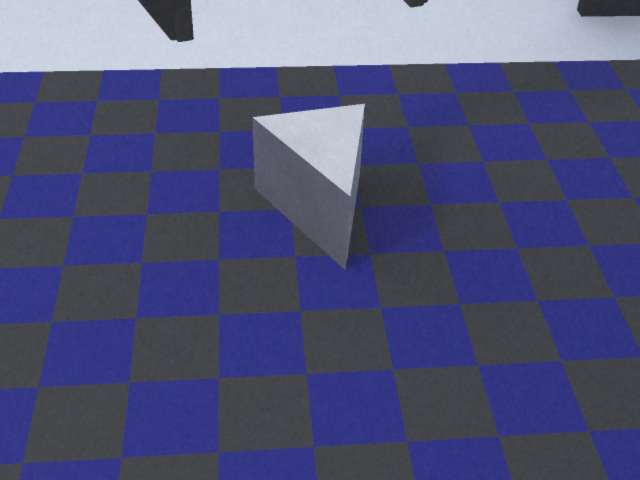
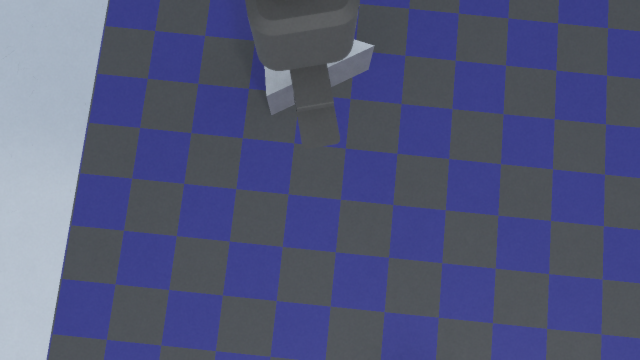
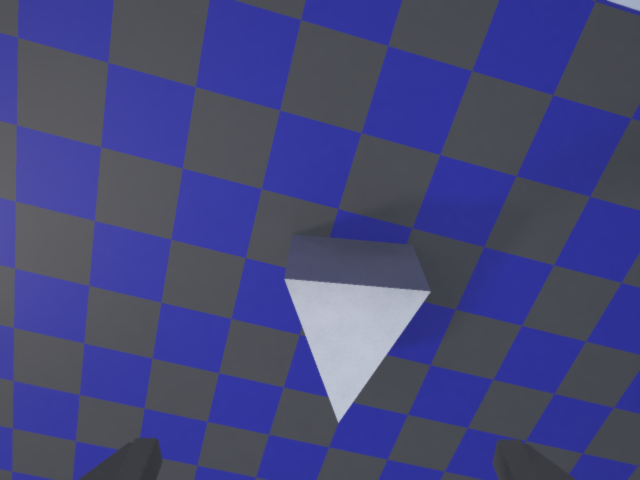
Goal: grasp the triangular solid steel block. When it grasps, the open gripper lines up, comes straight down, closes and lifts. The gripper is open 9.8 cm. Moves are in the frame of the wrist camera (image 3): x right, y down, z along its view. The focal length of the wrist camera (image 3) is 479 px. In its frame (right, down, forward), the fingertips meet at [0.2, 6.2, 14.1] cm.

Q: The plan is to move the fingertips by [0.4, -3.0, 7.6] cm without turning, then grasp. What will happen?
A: It's held firmly, and lifts cleanly.

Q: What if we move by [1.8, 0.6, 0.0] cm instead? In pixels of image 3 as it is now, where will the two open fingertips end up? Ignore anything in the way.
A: [220, 471] and [553, 472]

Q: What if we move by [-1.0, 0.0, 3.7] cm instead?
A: [166, 406] and [429, 407]

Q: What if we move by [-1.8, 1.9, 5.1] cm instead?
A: [156, 442] and [401, 443]

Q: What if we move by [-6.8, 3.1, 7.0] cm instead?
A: [59, 449] and [281, 450]

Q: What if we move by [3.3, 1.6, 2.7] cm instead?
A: [281, 460] and [560, 461]
